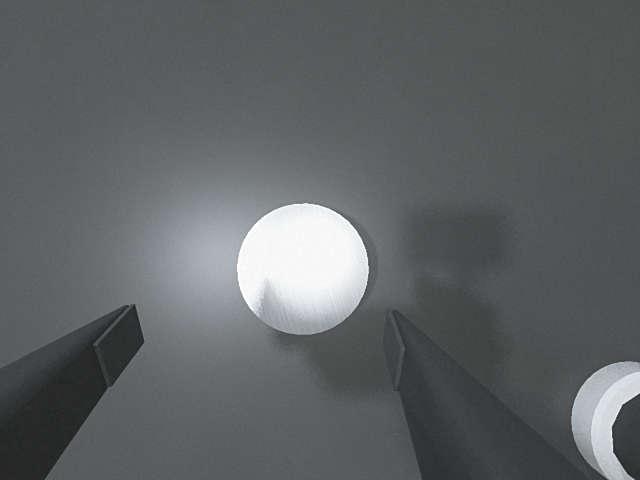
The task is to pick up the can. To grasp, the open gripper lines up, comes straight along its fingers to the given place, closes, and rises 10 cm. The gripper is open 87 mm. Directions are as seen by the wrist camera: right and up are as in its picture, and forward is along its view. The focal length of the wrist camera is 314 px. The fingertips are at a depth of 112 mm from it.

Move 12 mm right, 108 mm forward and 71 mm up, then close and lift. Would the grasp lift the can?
No
